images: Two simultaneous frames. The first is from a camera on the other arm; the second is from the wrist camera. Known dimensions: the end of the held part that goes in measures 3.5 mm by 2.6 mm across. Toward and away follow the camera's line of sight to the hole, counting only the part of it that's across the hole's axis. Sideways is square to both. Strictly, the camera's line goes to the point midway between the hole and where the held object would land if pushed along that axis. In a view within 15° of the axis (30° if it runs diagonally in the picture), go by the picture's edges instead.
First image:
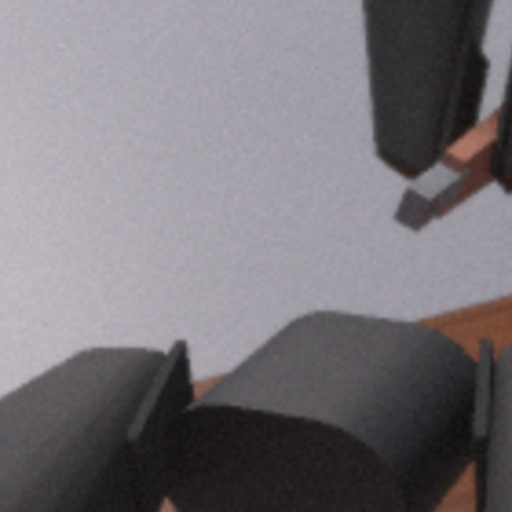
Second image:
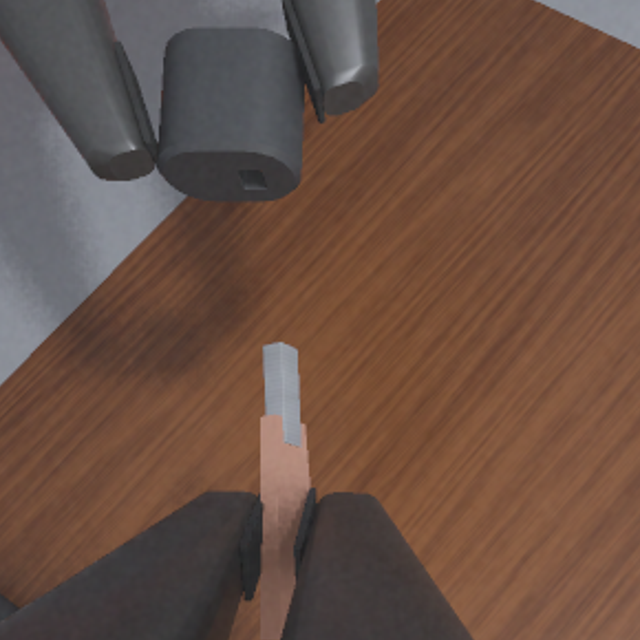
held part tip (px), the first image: (411, 209)
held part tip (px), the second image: (280, 347)
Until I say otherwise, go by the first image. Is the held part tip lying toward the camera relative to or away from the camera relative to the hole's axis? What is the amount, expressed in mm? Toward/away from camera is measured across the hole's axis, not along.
0.3 mm away
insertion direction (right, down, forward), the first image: [-0.35, 0.47, -0.81]
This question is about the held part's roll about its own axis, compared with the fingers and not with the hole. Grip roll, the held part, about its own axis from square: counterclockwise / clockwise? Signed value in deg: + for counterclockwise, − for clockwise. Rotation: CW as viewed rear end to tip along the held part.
+25
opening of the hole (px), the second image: (252, 180)
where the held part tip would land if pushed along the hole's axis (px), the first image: (280, 317)
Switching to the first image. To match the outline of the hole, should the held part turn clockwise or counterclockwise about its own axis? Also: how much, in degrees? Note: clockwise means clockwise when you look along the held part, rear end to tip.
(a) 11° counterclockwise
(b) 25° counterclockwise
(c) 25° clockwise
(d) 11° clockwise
c
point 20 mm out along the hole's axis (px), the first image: (450, 288)
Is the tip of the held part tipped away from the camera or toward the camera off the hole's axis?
toward
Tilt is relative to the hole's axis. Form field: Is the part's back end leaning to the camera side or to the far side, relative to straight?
The back end leans 6° to the far side.
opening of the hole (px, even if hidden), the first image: (349, 388)
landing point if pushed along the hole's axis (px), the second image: (288, 155)
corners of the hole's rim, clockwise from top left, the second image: (238, 170), (261, 171), (266, 189), (244, 188)
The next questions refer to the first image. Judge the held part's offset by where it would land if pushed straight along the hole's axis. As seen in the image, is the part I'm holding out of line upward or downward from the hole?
upward
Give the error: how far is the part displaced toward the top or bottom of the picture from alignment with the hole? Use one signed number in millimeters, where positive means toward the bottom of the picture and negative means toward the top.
-7.3 mm
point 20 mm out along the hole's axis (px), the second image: (245, 329)
